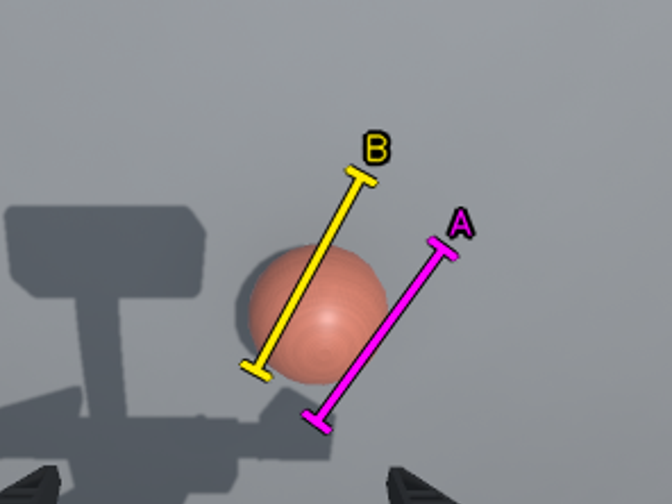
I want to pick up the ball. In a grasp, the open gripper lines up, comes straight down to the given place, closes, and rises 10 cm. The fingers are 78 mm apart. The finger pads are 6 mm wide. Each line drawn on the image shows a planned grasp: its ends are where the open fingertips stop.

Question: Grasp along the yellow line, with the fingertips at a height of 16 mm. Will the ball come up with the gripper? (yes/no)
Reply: yes
